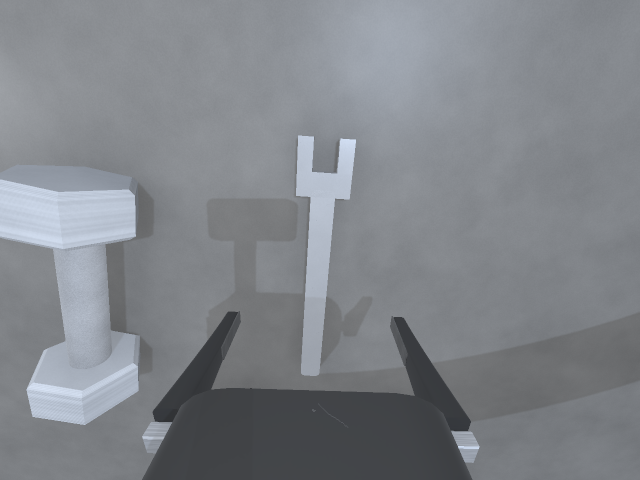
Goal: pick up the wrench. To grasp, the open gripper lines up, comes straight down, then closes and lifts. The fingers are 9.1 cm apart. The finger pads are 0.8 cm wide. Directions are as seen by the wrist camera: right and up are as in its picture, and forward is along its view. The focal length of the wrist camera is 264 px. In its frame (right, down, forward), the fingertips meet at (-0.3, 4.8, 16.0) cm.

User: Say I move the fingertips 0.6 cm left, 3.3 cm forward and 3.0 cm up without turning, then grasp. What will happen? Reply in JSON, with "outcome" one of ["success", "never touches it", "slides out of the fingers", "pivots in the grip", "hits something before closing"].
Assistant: {"outcome": "success"}

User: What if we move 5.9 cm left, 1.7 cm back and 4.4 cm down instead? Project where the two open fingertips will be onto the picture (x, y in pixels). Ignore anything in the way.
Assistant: (122, 407) and (290, 412)

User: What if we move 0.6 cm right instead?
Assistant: (249, 316) and (399, 321)

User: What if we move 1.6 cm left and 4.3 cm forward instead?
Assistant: (235, 300) and (354, 304)
